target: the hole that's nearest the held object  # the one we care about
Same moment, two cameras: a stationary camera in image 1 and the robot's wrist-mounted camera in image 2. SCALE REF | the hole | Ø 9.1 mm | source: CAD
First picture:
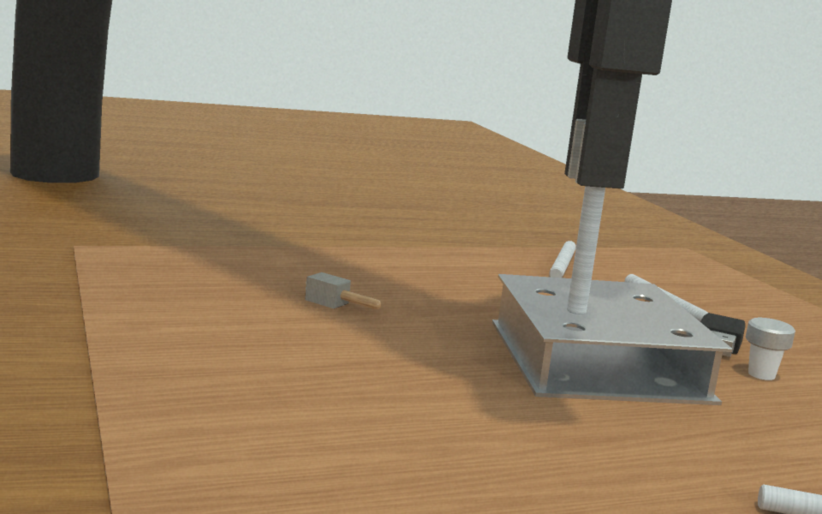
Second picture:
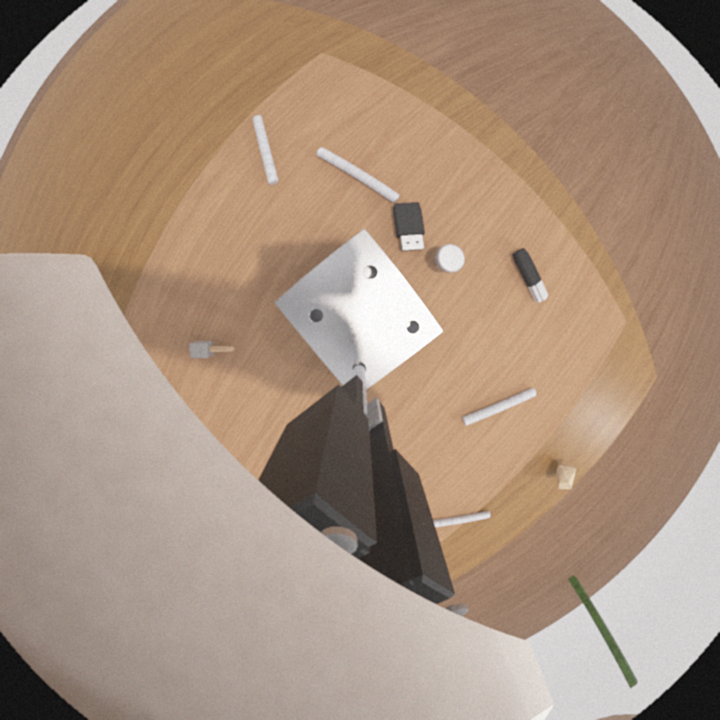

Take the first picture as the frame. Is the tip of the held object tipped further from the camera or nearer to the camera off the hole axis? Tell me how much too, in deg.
0 degrees

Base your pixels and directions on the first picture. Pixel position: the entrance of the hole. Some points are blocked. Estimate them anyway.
(574, 326)

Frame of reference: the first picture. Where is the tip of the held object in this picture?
(576, 311)

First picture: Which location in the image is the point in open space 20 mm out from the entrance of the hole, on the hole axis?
(581, 279)

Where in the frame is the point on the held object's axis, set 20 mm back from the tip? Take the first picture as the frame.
(583, 264)

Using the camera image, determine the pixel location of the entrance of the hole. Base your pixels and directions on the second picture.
(359, 368)

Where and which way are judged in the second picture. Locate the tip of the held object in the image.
(359, 370)

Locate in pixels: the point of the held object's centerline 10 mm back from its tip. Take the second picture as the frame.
(358, 375)

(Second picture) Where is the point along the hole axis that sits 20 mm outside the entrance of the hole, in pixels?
(359, 377)

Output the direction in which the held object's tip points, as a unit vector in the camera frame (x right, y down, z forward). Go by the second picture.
[0.00, -0.23, 0.97]

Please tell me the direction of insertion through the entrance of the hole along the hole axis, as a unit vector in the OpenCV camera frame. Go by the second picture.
[0.00, -0.23, 0.97]

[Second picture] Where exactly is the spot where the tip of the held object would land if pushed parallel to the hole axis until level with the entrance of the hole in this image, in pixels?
(359, 368)

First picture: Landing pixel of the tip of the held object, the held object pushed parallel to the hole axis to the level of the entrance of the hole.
(574, 326)
